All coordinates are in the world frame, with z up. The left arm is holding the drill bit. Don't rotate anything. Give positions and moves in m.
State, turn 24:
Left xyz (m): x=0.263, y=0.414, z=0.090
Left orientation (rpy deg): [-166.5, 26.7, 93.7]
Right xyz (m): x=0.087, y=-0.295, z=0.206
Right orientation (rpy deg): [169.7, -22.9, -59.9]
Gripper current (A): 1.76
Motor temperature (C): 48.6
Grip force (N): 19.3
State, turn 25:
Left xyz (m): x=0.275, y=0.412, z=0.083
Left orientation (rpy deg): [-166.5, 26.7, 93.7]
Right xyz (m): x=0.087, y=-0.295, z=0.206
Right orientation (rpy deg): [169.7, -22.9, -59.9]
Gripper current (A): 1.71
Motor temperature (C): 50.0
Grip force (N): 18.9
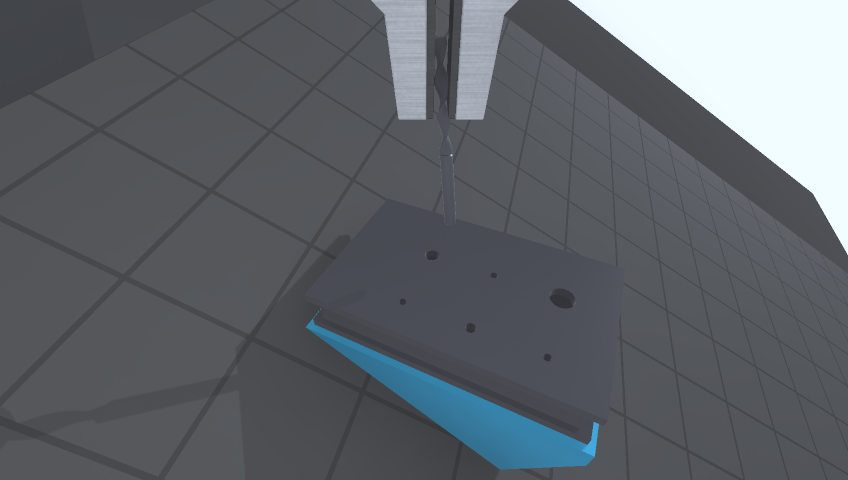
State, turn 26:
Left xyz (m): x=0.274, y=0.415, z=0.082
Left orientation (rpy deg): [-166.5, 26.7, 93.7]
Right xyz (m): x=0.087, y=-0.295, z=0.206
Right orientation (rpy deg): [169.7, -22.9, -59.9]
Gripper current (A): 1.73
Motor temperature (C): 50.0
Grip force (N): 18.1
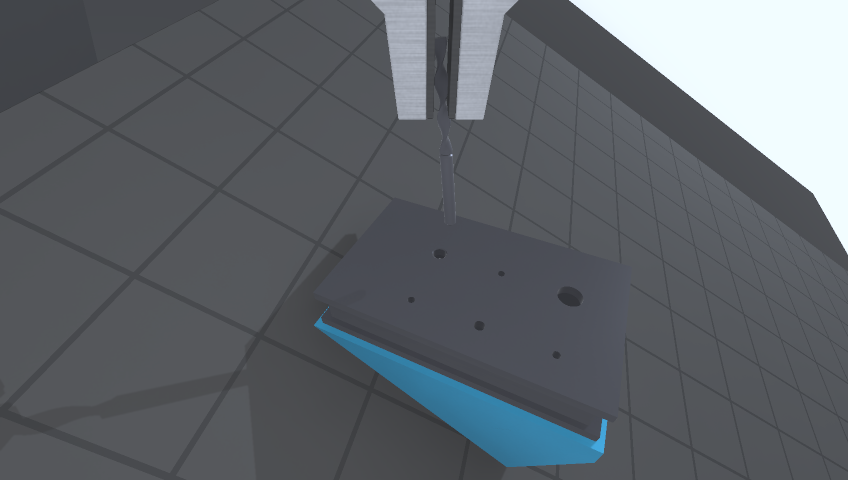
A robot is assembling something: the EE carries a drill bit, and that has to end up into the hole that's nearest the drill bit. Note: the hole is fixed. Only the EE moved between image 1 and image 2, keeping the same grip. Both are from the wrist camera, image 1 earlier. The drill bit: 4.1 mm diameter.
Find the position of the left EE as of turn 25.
x=0.275, y=0.412, z=0.083
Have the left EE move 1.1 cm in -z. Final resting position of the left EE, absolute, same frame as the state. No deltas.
x=0.274, y=0.415, z=0.071
